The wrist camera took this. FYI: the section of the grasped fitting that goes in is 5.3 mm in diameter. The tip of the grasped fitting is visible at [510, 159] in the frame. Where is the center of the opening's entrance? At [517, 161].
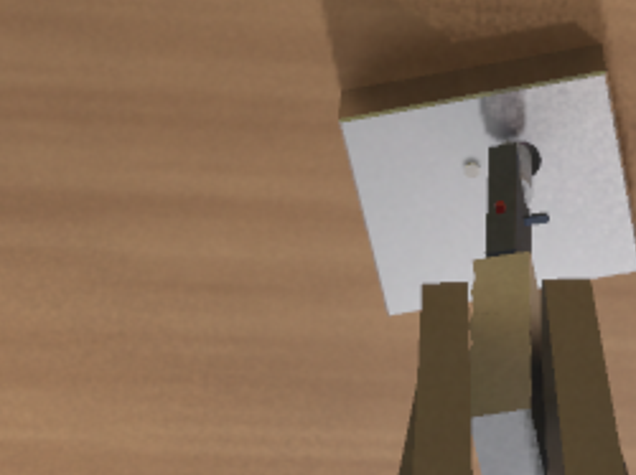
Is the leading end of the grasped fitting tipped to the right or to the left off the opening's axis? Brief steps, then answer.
Leading end at [510, 159]
50 mm back along its center line: [507, 443]
If it were straight, that would be at [530, 445]
The difference has a component of 22.8 px to the left
At about 10.7 px/mm, that's 22.8 / 10.7 = 2.1 mm
Its tail end leans asin(2.1 / 50) = 2° that way, so its leading end points to the right
So: right

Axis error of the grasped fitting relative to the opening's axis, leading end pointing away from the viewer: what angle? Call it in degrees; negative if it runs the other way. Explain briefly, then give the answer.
If it were straight, the grasped fitting would be seen about 32° from end-on
It's seen about 31° from end-on
Its tail end leans 32 - 31 = 1° toward the viewer, so its leading end points away from the viewer
So: 1

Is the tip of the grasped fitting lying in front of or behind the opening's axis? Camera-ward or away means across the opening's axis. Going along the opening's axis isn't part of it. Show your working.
Leading end at [510, 159], opening at [517, 161]
Gap along the axis ≈ 1.9 mm
Pushed straight in, it lands at [509, 150]
Its miss has a component of 11.0 px toward the viewer
Scale that way ≈ 7.03 px/mm
Offset = 11.0 / 7.03 = 1.6 mm
So: in front

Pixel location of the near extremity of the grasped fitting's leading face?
[508, 140]

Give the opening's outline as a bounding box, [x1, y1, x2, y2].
[494, 140, 541, 181]

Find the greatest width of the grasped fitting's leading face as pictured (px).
43

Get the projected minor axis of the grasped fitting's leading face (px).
37

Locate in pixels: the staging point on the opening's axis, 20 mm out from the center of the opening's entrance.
[525, 256]

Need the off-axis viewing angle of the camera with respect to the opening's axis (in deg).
32

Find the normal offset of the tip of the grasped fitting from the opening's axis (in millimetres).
1.8
